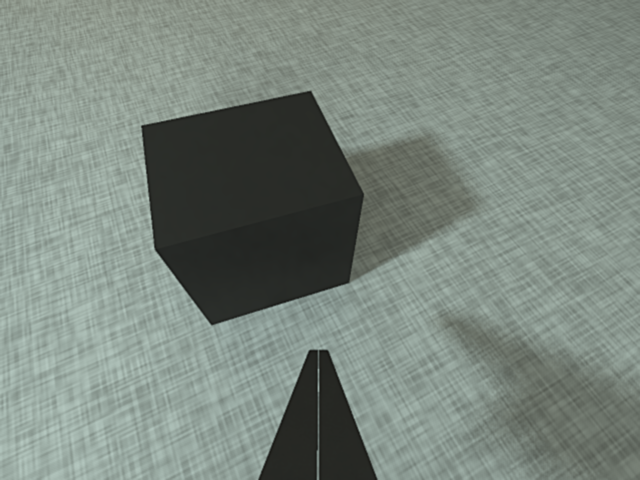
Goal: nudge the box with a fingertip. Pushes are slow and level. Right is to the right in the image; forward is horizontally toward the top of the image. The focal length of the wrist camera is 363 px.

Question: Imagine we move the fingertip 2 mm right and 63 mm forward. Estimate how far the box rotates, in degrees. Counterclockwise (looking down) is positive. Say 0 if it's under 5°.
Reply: 13
